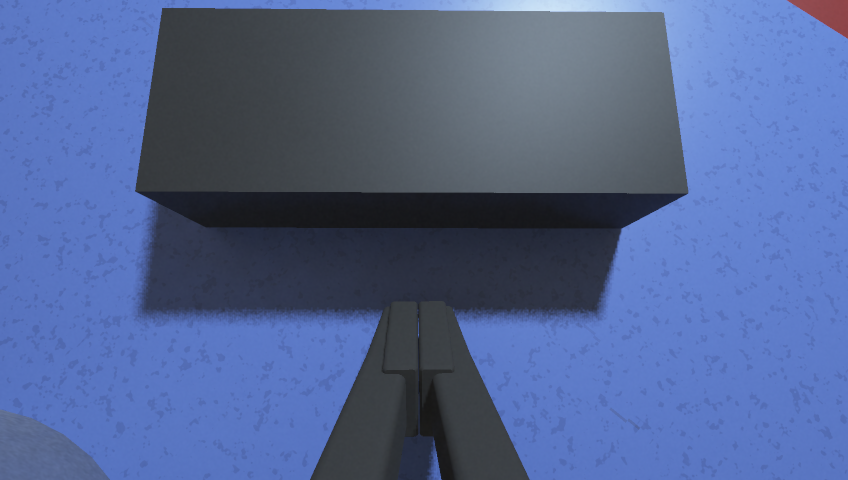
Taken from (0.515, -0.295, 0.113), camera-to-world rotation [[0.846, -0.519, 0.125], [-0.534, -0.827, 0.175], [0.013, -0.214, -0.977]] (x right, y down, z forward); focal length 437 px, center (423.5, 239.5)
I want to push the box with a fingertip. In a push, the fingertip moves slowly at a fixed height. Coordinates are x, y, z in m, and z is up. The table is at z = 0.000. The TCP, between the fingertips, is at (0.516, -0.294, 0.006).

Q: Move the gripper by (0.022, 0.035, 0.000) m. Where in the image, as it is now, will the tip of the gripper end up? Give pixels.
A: (416, 168)

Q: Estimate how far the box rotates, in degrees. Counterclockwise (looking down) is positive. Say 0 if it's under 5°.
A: 0

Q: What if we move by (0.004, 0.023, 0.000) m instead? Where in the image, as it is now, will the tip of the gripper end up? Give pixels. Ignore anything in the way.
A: (385, 241)

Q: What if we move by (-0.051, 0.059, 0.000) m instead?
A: (119, 235)
